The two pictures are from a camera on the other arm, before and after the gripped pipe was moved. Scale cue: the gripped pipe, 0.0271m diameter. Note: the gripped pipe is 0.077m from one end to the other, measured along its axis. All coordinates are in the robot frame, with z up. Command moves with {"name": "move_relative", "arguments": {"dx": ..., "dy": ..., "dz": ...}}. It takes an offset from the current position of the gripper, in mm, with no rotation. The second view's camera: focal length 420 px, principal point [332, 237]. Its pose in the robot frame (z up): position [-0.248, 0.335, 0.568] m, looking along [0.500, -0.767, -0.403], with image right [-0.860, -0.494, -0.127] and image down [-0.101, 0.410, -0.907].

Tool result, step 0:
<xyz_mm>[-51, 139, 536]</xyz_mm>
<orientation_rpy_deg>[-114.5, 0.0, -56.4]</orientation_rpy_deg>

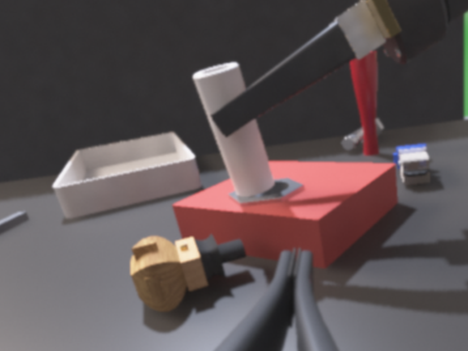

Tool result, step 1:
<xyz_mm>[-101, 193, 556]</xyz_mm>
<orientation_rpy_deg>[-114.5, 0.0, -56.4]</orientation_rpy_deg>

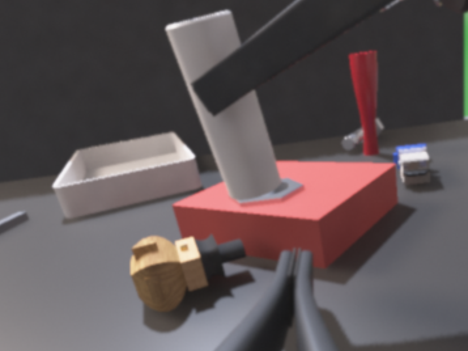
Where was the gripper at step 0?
[-51, 139, 536]
